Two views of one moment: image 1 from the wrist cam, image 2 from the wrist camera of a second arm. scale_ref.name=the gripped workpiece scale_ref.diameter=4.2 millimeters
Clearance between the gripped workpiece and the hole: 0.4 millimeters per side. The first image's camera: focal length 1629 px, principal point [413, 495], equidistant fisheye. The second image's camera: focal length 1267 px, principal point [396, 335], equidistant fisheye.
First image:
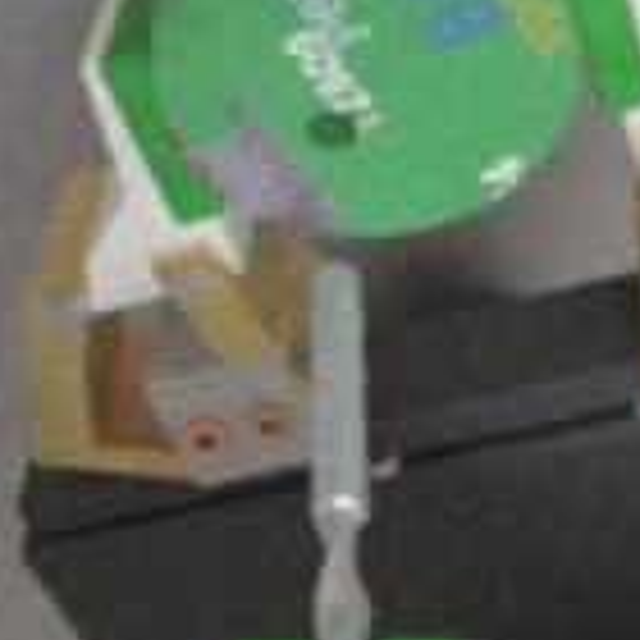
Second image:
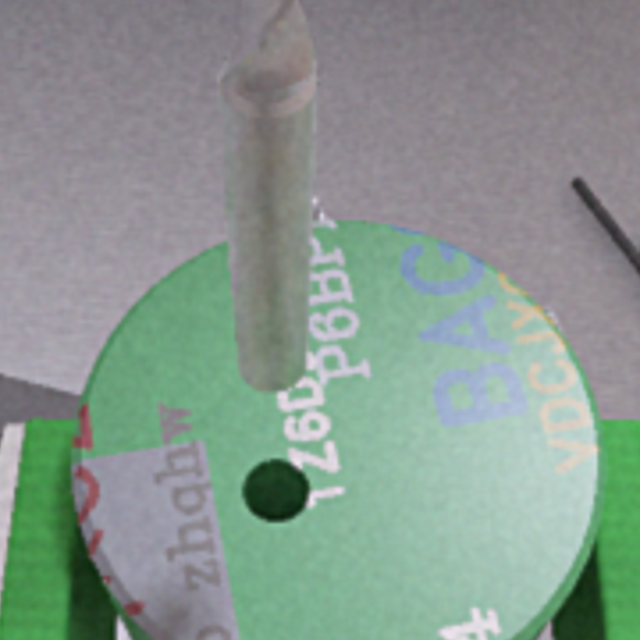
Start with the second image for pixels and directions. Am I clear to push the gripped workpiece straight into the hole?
Yes. It's lined up and straight, so guide it straight in.
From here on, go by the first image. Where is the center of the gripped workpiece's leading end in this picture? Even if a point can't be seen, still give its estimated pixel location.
[335, 276]
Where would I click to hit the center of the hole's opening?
[332, 130]
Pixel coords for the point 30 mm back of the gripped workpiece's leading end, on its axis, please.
[342, 554]
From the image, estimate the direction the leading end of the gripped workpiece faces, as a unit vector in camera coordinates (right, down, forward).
[-0.05, -0.79, 0.61]
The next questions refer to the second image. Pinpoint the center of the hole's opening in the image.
[276, 490]
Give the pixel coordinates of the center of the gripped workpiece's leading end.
[272, 364]
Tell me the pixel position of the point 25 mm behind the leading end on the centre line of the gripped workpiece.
[267, 97]
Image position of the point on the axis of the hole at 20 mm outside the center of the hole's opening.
[272, 367]
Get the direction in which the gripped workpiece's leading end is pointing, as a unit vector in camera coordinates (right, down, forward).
[-0.07, 0.48, 0.87]
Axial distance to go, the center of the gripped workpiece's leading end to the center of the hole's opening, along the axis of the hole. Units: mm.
20.3 mm
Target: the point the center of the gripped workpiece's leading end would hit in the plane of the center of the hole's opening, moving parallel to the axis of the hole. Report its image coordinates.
[276, 490]
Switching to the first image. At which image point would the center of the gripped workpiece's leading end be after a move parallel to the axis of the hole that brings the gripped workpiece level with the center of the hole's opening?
[332, 130]
